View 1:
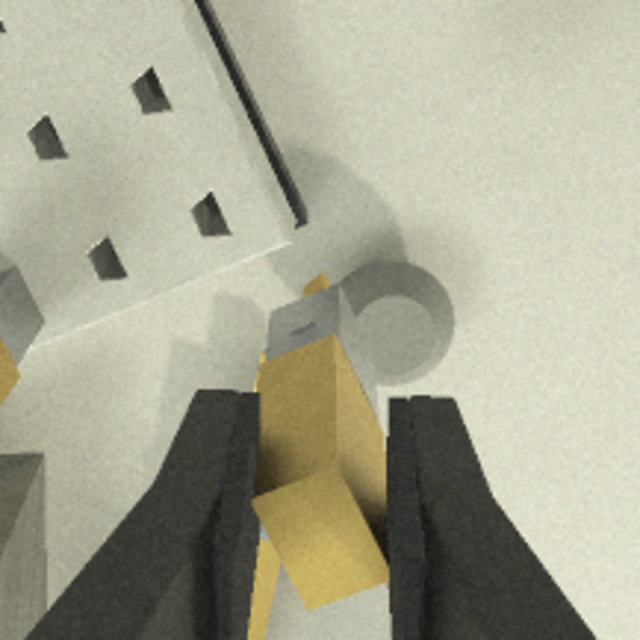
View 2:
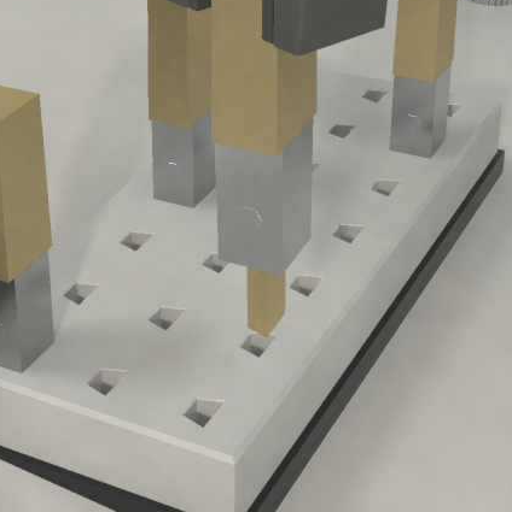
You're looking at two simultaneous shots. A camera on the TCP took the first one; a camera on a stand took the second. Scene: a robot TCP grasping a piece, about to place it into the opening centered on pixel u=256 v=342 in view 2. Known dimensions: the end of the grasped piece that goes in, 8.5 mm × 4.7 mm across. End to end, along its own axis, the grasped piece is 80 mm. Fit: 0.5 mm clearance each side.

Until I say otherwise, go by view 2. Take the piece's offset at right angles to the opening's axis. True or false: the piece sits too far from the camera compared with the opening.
False
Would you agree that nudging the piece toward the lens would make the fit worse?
Yes
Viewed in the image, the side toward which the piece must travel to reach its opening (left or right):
Left
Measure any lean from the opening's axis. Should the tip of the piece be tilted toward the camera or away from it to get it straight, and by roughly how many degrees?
Toward the camera, 2°
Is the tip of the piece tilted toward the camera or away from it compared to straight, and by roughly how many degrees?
Away from the camera, 2°
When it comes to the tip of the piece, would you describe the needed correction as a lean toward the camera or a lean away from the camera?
Toward
